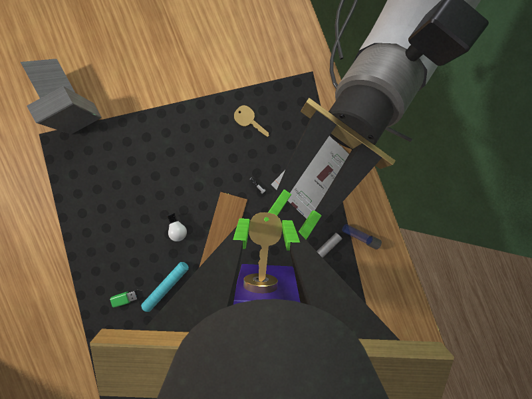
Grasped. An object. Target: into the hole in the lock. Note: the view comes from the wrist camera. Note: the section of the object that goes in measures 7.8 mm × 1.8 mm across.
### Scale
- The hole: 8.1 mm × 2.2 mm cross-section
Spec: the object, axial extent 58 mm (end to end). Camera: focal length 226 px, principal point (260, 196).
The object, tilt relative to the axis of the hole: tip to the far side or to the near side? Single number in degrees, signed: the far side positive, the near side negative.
3
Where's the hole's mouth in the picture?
(260, 279)
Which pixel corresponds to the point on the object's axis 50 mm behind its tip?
(266, 222)
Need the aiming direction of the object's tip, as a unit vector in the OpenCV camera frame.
[-0.10, 0.99, 0.05]
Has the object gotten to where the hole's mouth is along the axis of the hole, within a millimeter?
yes
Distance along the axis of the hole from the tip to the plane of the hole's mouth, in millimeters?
0.2 mm
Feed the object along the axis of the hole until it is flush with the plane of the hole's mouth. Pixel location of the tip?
(260, 281)
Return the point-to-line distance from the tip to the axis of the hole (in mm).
5.3 mm
